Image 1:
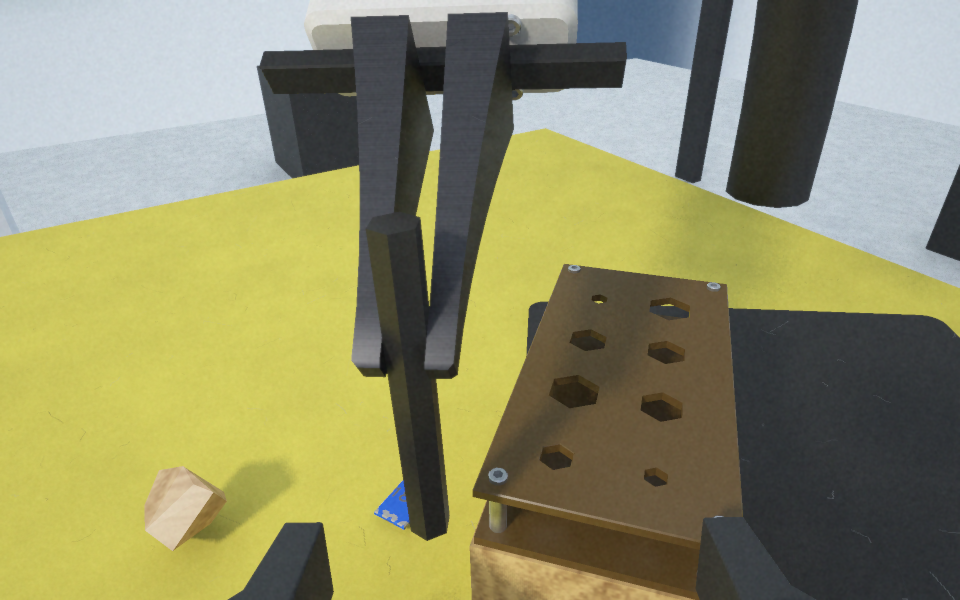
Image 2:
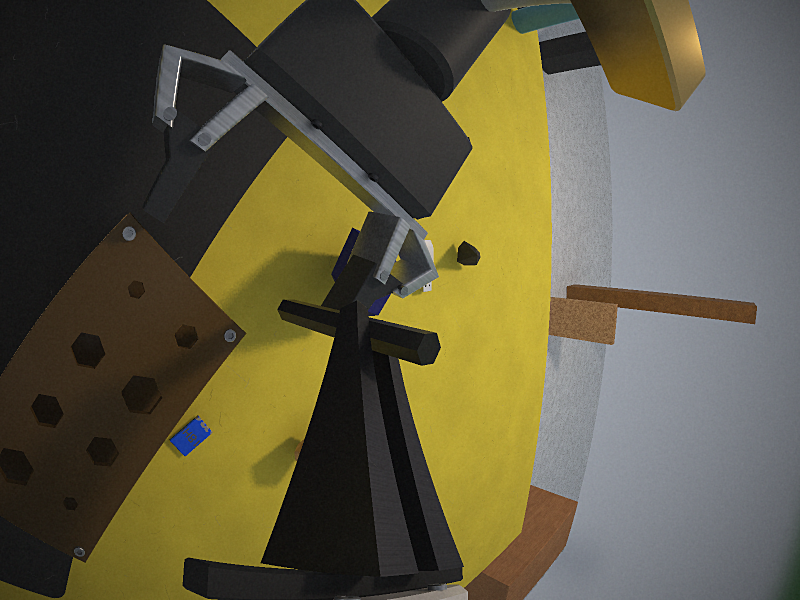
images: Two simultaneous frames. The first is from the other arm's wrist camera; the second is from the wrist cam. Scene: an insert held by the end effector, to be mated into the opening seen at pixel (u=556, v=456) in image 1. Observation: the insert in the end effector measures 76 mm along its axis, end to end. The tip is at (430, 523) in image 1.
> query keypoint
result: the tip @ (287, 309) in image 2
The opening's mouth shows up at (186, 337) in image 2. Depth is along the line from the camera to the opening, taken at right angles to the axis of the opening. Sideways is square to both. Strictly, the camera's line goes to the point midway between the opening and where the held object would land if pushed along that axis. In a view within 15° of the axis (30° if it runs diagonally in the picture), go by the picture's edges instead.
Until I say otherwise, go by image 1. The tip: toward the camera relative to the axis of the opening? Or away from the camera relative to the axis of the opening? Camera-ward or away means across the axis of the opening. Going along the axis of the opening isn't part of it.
Toward
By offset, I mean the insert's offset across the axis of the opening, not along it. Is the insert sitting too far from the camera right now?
No
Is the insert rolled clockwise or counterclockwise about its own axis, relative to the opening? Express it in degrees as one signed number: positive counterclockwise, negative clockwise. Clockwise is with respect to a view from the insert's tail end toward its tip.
12
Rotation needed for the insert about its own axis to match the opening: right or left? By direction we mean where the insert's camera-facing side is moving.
Left
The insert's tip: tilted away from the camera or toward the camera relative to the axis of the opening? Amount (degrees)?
0 degrees
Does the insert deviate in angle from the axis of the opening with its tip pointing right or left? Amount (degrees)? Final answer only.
Right, 1 degree
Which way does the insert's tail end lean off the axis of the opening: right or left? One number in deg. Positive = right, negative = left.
-1
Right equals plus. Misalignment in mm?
-32.0 mm
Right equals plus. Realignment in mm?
32.0 mm
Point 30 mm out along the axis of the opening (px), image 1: (562, 370)
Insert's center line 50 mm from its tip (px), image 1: (409, 349)
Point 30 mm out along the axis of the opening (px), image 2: (206, 355)
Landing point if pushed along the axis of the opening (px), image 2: (280, 307)
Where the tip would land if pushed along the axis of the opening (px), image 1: (432, 542)
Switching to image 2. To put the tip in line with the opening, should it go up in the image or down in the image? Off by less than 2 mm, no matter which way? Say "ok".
Down
